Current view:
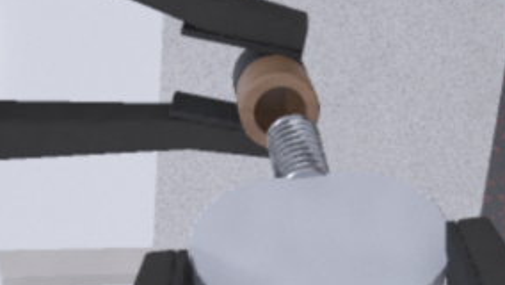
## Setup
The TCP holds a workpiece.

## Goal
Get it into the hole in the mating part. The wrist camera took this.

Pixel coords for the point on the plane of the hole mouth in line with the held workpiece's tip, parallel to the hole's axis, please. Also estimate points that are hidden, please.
(277, 89)
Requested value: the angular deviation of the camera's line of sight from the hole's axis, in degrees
22 degrees
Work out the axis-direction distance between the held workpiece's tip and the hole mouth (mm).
24 mm
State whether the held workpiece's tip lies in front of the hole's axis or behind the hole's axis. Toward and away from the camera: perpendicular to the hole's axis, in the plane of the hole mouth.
in front
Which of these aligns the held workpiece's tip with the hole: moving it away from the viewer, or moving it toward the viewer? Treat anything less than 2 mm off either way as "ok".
away
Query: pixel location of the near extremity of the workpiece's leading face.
(285, 115)
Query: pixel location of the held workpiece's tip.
(292, 134)
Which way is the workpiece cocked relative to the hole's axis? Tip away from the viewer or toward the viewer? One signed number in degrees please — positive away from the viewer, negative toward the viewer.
-18
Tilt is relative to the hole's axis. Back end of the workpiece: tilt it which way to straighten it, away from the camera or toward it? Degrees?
Toward the camera, 18°
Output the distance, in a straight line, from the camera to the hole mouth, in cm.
20.4 cm
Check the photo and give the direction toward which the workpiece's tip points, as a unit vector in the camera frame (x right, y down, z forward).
[-0.17, -0.77, 0.62]
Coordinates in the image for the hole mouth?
(280, 112)
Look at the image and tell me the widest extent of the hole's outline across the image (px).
54 px
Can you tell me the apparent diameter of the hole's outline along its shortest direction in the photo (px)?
51 px
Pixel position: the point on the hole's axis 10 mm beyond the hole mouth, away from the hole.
(286, 130)
